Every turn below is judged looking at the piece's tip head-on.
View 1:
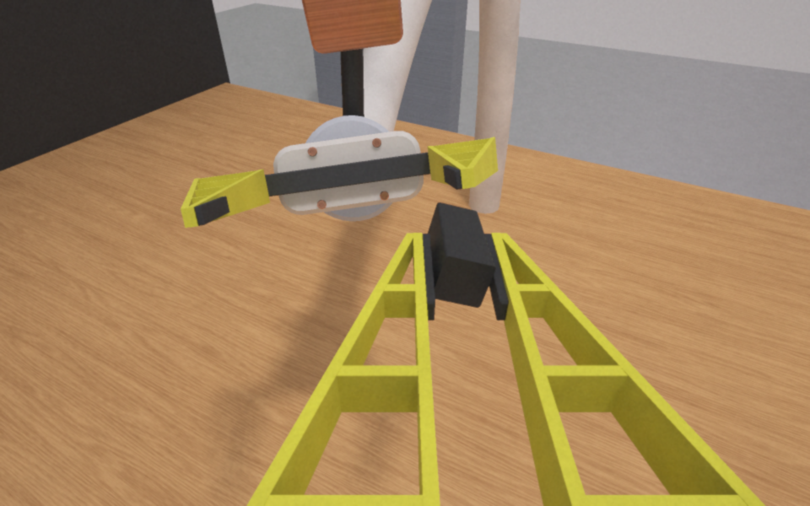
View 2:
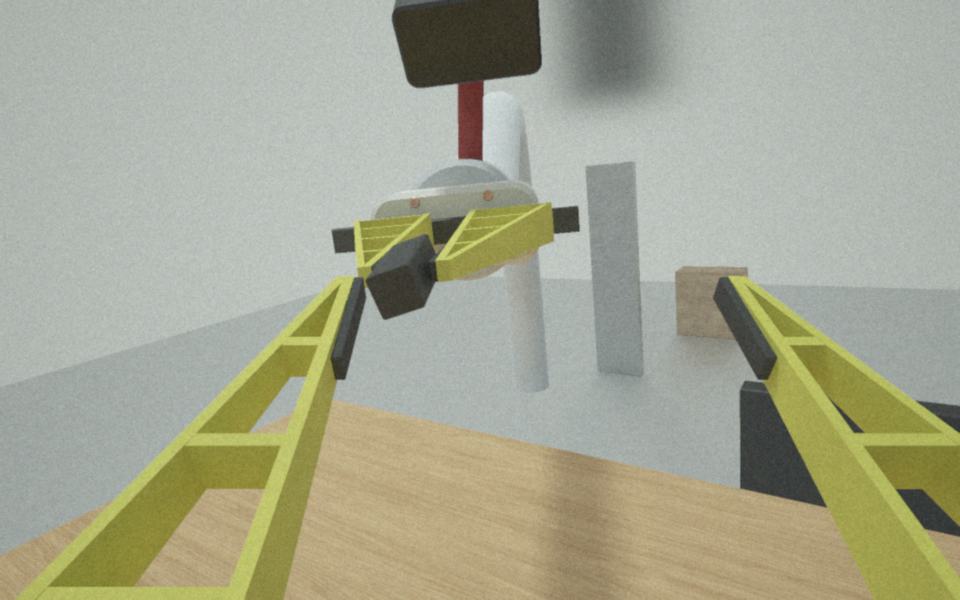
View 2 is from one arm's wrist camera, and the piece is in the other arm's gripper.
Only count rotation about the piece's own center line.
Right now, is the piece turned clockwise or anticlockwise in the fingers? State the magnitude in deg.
14° anticlockwise
